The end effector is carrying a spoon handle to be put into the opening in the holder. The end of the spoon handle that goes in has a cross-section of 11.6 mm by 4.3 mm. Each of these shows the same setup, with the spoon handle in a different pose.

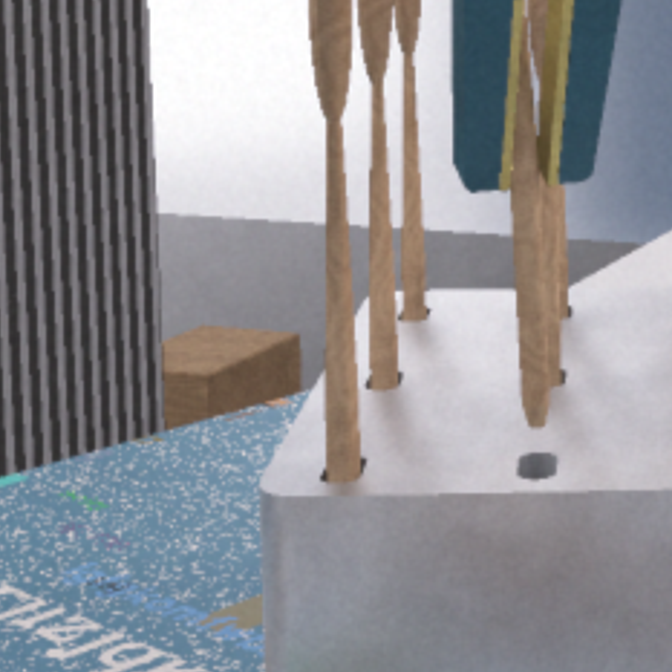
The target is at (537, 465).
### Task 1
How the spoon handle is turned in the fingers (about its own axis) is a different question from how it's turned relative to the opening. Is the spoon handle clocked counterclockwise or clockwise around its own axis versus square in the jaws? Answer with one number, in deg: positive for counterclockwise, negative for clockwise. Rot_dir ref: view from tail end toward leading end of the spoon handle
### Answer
-18
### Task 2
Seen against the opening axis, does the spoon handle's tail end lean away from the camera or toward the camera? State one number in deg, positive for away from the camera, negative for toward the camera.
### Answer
1
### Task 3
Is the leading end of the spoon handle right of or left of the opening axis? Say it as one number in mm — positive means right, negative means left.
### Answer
0.2
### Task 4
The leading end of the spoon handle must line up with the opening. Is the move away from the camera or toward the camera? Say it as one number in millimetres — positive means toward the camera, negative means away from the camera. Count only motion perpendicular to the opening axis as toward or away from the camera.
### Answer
-5.1
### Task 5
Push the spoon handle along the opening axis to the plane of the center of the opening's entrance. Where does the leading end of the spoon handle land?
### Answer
(538, 476)

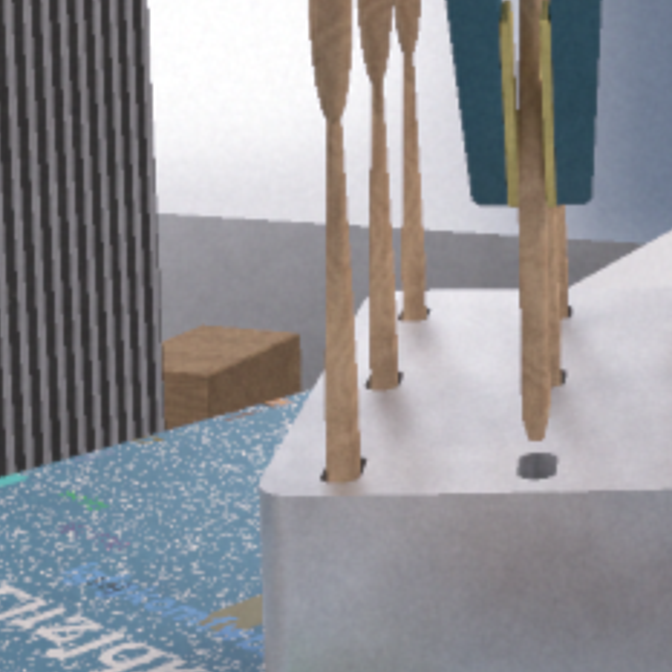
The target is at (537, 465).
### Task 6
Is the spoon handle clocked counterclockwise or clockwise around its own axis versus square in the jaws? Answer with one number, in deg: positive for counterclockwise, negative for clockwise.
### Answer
0
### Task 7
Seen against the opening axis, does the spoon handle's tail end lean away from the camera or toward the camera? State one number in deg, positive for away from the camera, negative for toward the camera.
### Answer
0
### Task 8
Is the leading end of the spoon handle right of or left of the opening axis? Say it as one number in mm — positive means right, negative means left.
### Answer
0.0
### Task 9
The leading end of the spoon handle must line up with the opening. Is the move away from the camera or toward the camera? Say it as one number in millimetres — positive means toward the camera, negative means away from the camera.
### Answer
0.0
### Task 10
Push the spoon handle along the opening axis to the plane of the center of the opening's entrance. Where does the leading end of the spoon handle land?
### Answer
(537, 465)

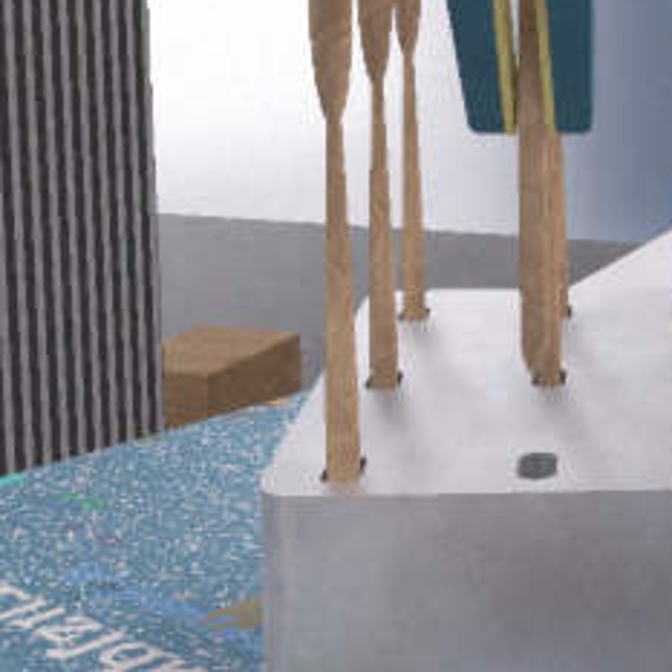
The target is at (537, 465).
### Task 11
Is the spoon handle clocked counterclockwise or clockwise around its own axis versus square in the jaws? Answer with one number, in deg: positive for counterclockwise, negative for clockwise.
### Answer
5
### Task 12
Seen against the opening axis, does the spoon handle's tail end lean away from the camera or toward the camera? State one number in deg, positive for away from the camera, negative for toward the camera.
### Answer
0
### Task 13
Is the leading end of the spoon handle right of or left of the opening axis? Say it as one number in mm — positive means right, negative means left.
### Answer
0.0
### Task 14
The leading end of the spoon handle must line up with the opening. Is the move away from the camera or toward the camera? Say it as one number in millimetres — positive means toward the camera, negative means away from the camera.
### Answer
-0.8
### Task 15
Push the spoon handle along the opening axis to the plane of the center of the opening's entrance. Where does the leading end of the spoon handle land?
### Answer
(537, 467)

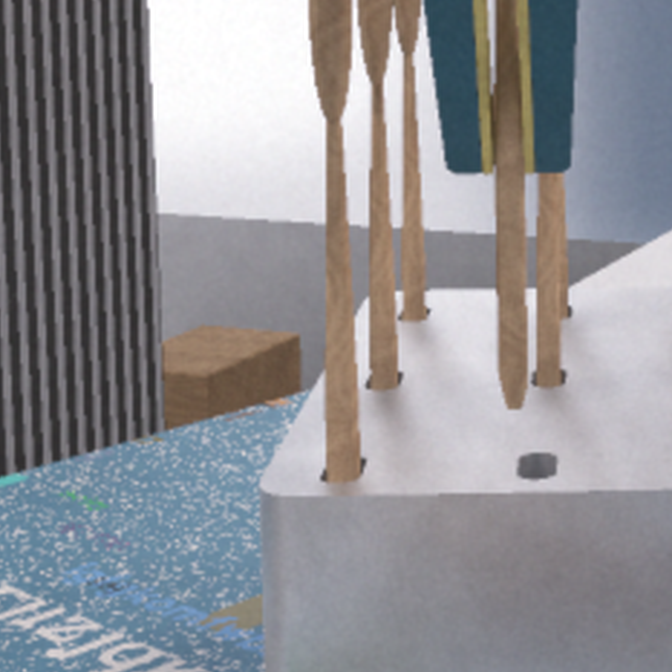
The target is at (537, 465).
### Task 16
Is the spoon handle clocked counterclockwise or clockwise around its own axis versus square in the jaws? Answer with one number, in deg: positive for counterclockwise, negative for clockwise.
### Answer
7
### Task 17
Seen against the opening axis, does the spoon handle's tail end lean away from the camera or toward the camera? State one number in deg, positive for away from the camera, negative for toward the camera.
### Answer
0
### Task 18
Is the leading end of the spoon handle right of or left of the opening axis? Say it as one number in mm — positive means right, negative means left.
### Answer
-3.6
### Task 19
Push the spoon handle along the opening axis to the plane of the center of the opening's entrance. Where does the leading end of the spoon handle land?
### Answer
(514, 466)

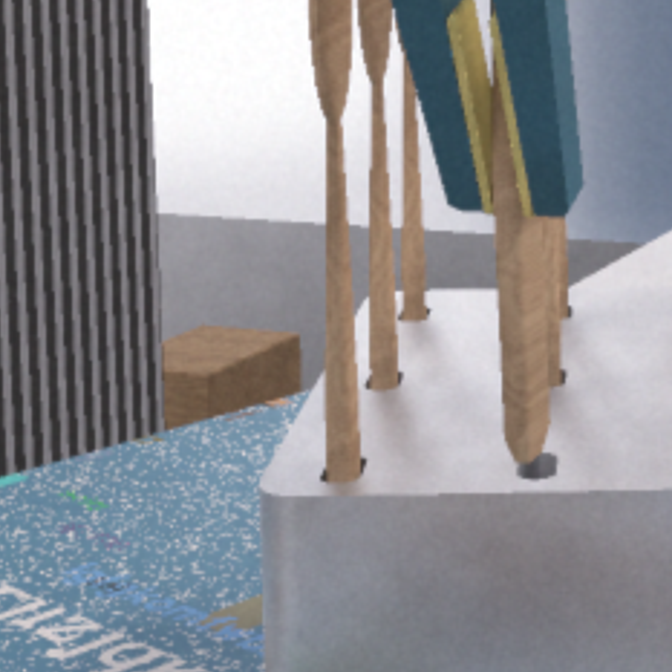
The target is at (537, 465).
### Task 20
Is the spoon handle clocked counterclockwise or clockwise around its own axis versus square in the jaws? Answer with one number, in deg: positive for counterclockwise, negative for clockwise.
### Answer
0
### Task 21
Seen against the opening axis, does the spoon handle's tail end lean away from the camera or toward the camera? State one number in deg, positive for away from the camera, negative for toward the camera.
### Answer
0
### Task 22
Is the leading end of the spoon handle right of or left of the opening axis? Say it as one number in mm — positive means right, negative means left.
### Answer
-1.3
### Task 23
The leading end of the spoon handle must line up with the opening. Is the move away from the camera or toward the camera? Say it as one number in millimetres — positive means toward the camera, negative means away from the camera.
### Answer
-15.8
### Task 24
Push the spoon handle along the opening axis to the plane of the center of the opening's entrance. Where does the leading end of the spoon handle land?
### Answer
(529, 498)

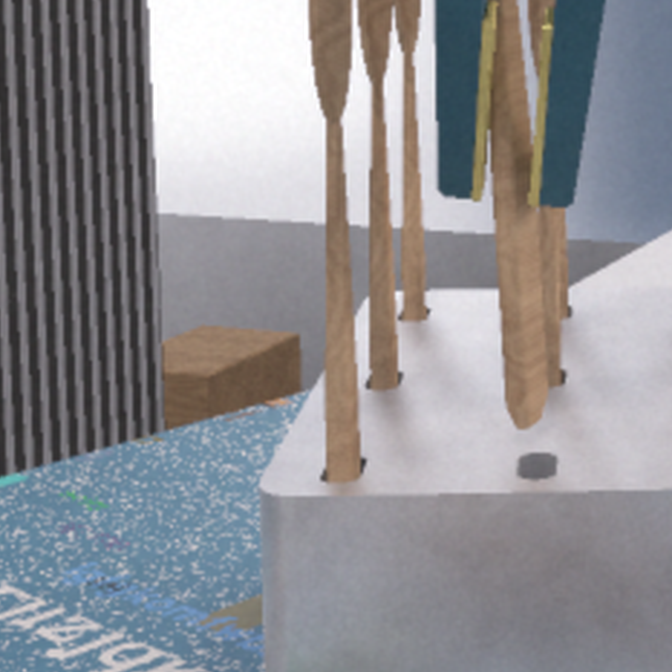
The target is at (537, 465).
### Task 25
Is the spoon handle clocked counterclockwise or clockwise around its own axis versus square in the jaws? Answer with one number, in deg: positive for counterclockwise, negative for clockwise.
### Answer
-19
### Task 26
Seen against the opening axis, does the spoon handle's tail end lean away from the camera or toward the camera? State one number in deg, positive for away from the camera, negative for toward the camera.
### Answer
1
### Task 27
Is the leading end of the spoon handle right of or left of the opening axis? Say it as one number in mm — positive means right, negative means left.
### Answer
-1.3
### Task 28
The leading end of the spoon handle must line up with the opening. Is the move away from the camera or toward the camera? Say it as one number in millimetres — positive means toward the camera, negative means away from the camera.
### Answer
13.7
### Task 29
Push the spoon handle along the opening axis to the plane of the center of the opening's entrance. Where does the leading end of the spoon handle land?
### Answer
(528, 440)

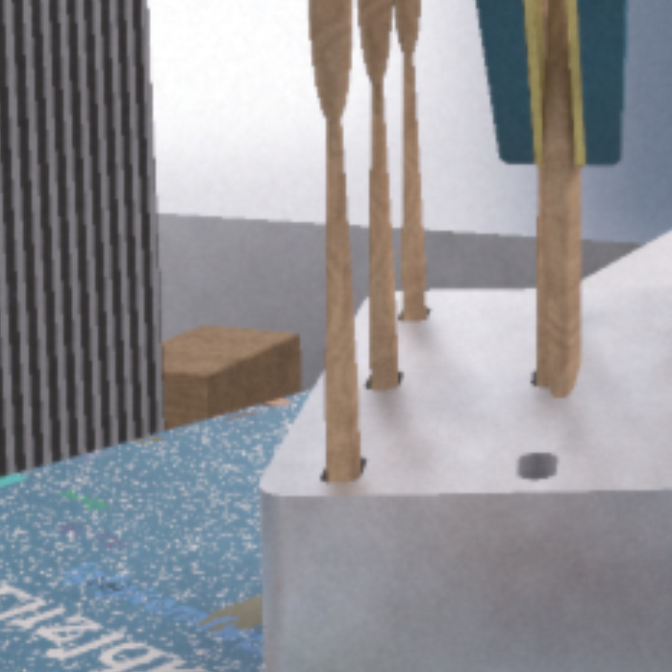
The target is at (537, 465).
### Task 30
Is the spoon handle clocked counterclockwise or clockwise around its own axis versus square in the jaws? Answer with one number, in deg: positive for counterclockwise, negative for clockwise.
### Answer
-6
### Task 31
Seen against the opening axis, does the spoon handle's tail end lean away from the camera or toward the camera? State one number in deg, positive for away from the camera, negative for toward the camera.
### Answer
0
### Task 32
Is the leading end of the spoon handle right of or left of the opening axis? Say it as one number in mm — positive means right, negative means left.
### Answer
4.4
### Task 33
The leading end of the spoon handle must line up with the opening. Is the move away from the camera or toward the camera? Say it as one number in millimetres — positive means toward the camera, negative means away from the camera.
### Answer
4.4
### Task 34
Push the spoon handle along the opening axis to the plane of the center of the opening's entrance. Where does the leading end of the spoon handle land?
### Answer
(564, 456)
